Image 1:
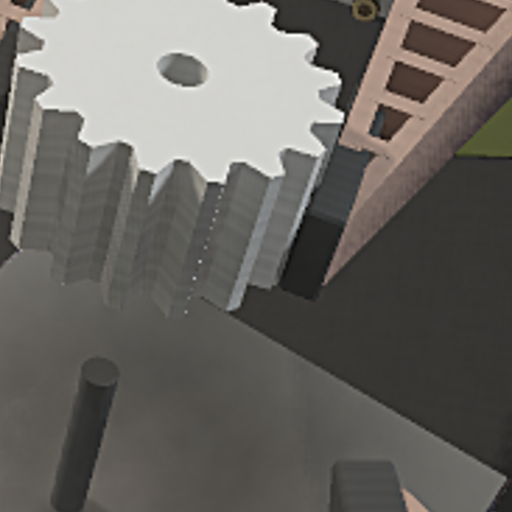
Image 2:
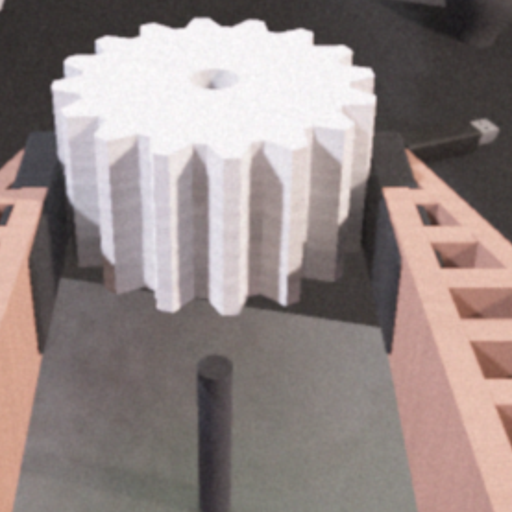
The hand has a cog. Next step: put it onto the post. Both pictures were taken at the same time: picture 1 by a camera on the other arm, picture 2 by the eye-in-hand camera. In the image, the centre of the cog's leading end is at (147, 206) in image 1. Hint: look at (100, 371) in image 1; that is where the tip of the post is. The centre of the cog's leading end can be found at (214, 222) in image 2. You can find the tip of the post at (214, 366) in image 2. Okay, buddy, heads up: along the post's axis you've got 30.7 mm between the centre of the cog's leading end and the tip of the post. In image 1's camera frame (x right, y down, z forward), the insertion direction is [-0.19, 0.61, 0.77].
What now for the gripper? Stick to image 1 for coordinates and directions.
Shift the cog 1 mm left and 3 mm towards the camera. Then slide it straight on.
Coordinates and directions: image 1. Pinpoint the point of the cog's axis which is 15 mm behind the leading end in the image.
(169, 120)
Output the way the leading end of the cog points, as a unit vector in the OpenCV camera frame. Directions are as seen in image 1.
[-0.19, 0.61, 0.77]
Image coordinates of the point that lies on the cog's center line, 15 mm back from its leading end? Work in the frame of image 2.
(214, 132)
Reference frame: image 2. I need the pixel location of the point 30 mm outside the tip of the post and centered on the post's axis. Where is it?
(214, 213)
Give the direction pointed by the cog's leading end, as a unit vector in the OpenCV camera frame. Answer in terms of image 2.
[0.00, 0.86, 0.50]
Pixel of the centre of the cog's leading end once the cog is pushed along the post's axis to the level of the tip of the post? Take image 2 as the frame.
(214, 381)
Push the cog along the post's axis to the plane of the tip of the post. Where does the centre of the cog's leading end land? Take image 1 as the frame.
(108, 357)
